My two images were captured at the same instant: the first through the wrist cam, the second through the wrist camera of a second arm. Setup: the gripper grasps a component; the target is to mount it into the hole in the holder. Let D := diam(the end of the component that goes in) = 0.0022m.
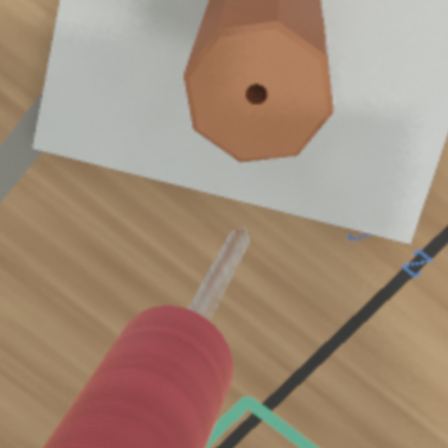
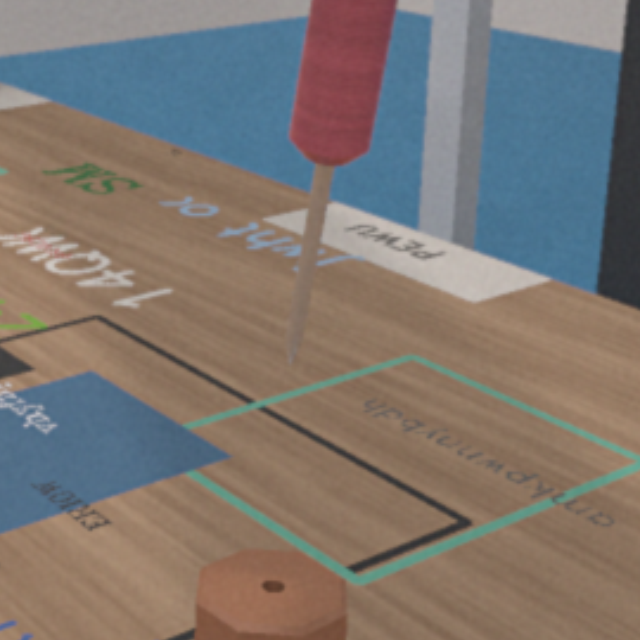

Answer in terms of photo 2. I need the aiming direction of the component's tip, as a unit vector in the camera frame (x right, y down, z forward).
[-0.09, 0.90, 0.43]
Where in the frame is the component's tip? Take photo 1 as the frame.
[244, 228]
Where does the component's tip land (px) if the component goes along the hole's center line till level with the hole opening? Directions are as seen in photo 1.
[254, 131]
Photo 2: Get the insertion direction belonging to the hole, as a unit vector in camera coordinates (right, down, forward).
[0.01, 0.96, 0.29]
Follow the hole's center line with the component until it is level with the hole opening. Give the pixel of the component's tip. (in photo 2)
[281, 565]
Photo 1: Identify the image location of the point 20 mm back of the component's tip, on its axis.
[203, 306]
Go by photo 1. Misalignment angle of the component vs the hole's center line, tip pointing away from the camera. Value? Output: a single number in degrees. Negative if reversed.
6
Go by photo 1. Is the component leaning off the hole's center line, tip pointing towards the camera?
no
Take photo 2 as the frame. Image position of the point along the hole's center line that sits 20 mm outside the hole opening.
[278, 445]
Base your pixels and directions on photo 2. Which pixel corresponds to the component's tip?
[289, 363]
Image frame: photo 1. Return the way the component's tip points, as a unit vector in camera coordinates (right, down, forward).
[0.27, -0.20, 0.94]
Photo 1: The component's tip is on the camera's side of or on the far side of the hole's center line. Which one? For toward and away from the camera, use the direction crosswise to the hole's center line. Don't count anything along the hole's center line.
far side
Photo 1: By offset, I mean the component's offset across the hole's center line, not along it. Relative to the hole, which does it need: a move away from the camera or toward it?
toward
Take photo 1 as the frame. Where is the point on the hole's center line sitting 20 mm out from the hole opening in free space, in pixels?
[249, 151]
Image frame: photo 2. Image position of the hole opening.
[273, 586]
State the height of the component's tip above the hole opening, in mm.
28.8
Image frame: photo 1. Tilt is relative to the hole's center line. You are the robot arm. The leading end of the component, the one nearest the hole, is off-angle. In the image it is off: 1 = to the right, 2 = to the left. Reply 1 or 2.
1
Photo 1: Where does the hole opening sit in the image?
[256, 94]
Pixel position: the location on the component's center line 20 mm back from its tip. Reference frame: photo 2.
[315, 221]
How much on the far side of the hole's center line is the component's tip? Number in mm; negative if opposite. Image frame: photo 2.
5.2
